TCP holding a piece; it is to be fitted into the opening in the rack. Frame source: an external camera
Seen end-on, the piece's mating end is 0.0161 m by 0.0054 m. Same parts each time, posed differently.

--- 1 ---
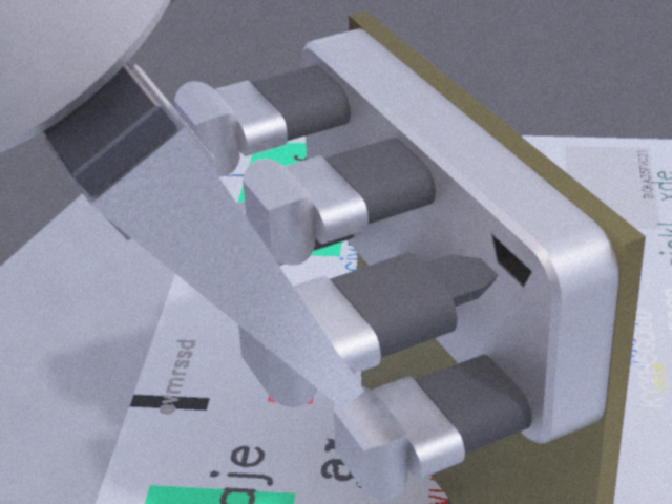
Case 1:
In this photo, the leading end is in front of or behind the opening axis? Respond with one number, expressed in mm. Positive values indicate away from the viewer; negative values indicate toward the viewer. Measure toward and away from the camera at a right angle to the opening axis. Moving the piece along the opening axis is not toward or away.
0.0
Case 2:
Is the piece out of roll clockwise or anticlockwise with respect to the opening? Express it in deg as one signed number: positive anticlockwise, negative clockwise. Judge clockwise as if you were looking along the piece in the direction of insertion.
0
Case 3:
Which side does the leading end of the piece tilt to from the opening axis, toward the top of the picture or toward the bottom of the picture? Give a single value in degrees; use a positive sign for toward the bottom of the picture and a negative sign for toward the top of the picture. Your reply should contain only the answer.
0
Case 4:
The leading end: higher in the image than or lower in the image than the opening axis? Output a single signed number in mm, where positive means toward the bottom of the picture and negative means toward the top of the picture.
0.0

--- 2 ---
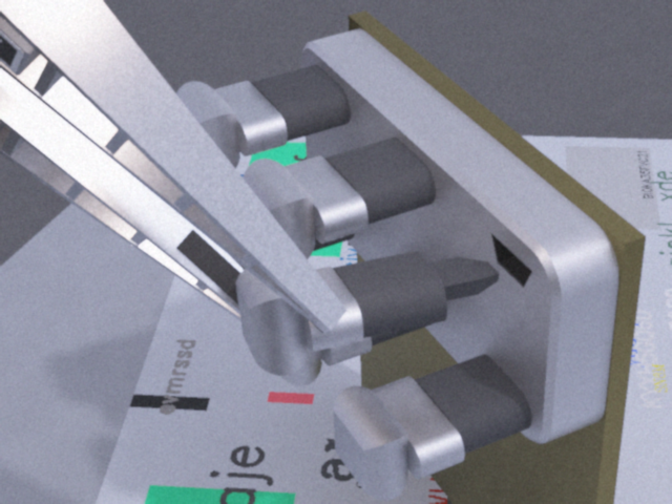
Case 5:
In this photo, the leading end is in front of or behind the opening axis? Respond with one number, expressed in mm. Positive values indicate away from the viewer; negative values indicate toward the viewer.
+4.8
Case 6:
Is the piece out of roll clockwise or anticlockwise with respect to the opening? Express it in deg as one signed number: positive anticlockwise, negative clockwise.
+13
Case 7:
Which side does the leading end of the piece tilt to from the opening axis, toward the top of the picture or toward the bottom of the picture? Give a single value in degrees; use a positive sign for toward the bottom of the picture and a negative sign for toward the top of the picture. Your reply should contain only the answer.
+7
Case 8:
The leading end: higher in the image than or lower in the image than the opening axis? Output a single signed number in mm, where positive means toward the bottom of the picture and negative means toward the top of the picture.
+0.7

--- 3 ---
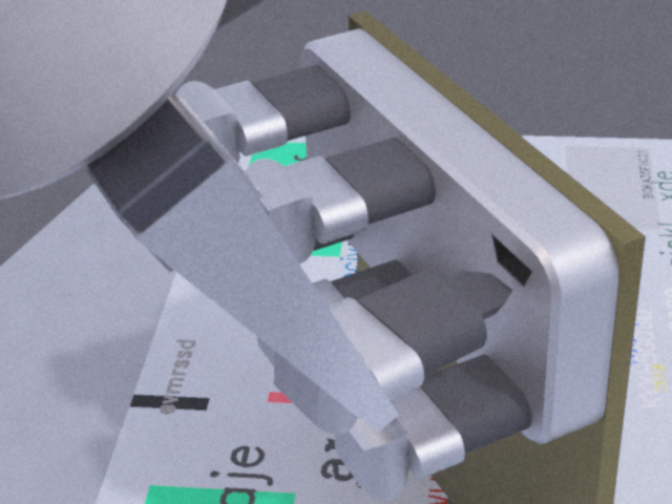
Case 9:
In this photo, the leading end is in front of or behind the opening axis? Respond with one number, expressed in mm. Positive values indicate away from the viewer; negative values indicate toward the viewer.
+4.6
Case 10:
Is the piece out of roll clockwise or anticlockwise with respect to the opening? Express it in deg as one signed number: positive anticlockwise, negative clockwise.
-4
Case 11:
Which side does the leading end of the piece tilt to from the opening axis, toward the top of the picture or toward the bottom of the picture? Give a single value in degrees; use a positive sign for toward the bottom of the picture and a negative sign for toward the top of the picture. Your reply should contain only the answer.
-4
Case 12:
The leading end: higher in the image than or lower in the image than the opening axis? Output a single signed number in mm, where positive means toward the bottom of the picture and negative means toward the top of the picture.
+4.6

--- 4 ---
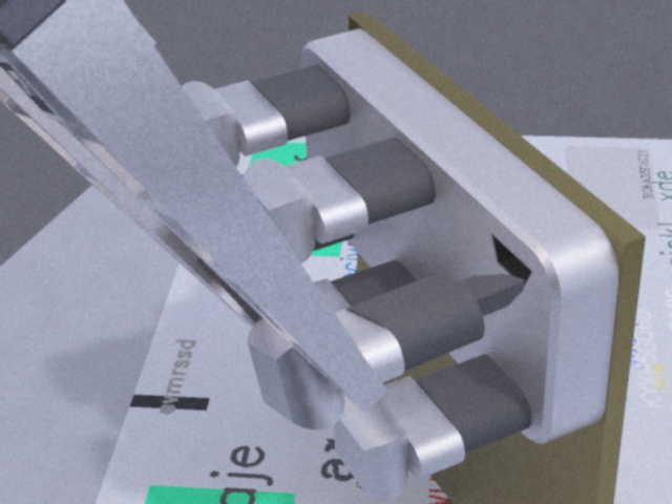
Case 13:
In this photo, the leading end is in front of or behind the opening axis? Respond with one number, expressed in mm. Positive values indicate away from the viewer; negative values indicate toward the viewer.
-21.0
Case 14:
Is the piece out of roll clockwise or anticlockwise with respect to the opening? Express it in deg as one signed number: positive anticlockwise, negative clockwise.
+22
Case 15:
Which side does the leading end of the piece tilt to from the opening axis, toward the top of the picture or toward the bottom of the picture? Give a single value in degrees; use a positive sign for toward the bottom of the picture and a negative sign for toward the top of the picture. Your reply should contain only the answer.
-2
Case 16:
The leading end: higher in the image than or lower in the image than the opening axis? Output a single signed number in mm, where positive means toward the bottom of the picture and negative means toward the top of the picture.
+4.9

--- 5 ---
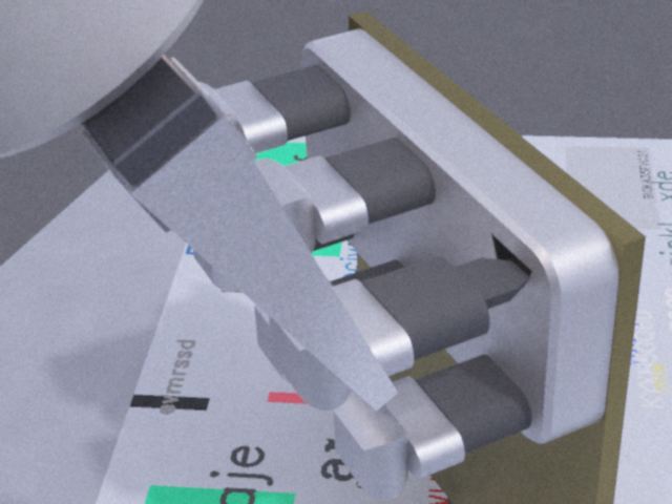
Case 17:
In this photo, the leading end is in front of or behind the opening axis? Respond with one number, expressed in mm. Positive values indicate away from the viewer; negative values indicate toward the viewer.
-3.6
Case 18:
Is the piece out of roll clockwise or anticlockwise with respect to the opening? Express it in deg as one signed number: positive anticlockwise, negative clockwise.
+2
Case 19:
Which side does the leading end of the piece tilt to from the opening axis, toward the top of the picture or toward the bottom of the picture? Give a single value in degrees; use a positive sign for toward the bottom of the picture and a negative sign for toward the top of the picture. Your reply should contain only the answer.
0
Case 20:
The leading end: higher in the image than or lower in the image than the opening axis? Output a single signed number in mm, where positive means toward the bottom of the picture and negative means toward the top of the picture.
+3.3

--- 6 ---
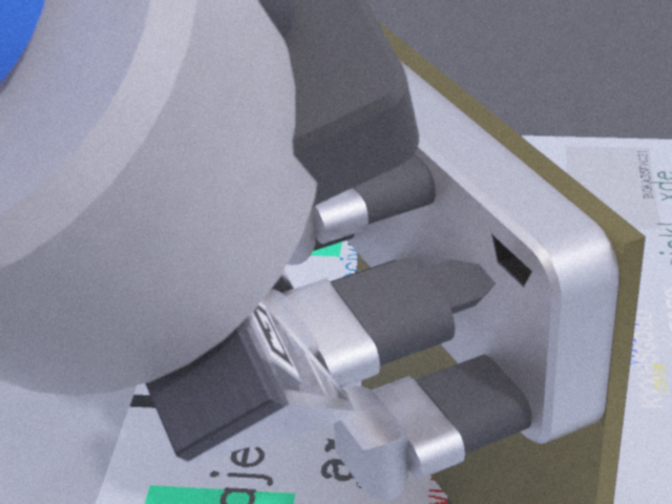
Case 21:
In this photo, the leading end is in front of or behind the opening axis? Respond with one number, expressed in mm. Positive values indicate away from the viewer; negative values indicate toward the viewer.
+4.9
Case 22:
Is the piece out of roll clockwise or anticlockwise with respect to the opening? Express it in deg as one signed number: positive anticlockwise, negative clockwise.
-6
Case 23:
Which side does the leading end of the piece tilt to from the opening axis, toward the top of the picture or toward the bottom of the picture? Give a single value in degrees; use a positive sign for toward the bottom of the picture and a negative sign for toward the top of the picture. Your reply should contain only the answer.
0
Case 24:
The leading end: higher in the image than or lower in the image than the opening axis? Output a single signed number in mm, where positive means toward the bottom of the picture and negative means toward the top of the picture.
+1.4

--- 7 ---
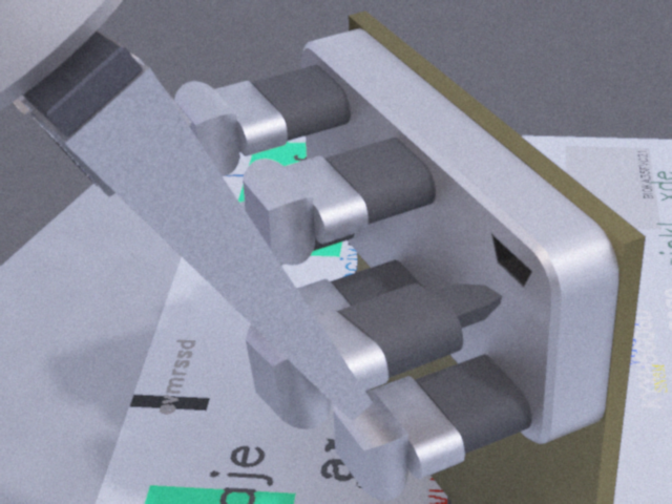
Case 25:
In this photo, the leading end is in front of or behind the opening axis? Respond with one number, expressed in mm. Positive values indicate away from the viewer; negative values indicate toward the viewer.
+6.1
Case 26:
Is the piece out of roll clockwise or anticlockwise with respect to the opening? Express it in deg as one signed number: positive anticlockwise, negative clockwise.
+13
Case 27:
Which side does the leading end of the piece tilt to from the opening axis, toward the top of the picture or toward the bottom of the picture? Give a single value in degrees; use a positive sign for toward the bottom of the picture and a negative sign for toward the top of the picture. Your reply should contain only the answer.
-1
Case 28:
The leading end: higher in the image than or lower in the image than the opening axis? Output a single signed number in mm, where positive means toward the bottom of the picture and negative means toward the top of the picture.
+6.3

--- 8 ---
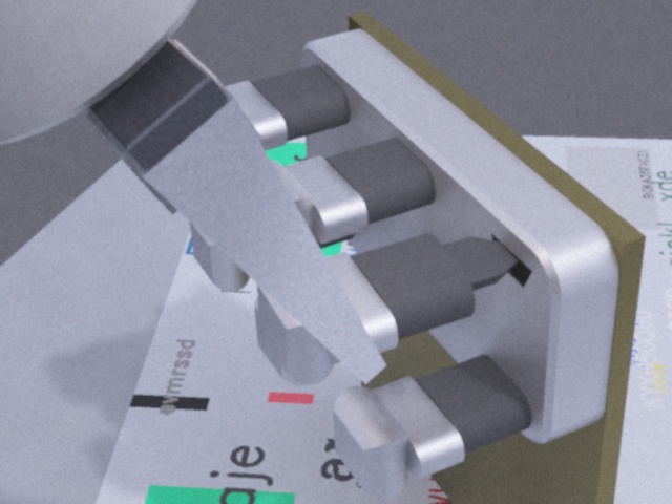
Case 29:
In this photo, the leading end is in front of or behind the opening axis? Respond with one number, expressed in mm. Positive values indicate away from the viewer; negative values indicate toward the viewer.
-0.8
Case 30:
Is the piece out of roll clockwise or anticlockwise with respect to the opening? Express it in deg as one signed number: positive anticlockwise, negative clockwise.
-6
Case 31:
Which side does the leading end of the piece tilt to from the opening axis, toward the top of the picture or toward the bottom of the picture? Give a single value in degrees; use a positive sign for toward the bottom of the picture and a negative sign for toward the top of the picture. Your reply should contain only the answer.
+2
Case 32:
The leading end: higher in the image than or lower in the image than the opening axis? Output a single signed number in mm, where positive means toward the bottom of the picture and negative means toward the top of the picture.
-2.1
